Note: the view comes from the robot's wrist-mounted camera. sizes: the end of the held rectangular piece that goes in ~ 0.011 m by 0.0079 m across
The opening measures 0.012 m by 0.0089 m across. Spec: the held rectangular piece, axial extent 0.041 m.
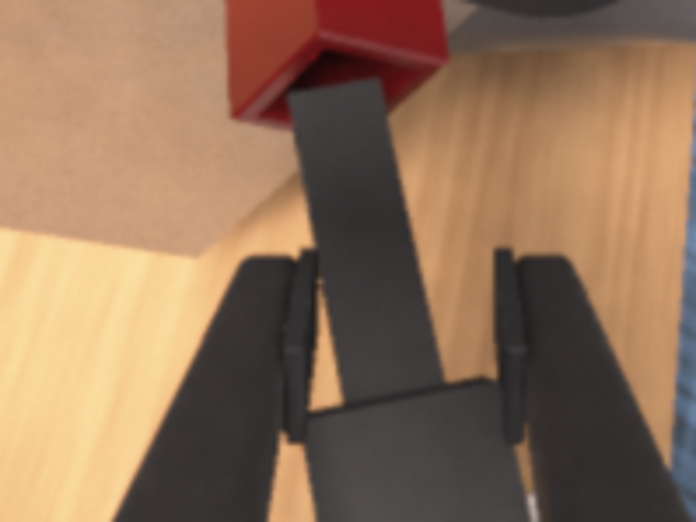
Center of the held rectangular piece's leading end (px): (336, 116)
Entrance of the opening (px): (337, 94)
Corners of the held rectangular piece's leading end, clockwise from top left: (288, 94), (379, 77), (381, 136), (295, 152)
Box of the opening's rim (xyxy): [262, 51, 415, 133]
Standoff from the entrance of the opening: 2 mm
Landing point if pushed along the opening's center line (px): (334, 98)
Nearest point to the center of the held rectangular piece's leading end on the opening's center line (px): (339, 112)
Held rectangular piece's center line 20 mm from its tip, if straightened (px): (352, 331)
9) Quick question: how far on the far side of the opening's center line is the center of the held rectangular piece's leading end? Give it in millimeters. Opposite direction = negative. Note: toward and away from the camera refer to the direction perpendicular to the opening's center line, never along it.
+1
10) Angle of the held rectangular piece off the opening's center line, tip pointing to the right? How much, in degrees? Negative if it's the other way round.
-6
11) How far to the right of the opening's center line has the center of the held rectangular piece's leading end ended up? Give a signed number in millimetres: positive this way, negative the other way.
0
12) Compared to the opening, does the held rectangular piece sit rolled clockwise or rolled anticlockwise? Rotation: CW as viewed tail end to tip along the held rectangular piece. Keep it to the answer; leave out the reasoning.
Anticlockwise
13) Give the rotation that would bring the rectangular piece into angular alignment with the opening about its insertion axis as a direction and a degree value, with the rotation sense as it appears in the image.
clockwise 32 deg
